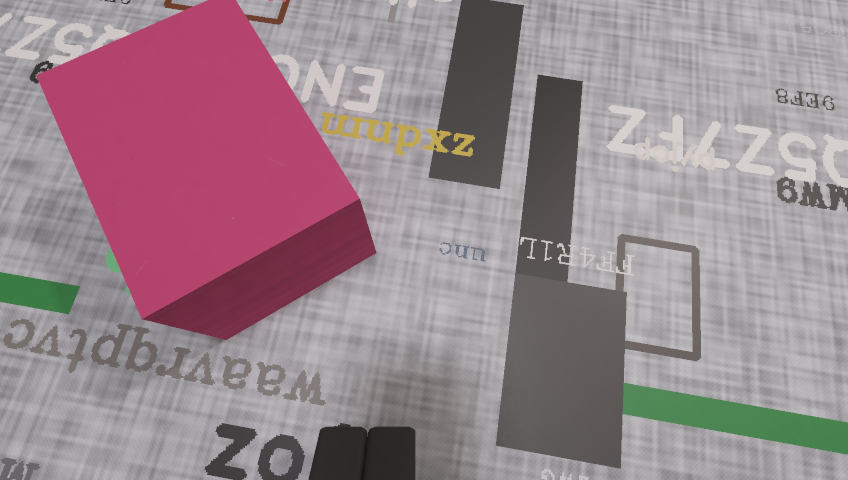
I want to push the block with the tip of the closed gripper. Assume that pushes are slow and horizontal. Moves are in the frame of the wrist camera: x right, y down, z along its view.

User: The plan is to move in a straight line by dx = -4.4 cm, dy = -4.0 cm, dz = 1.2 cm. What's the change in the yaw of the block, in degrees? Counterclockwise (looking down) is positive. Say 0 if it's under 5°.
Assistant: -33

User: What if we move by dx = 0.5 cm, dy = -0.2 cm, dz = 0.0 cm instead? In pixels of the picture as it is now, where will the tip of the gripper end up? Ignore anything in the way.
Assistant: [393, 447]
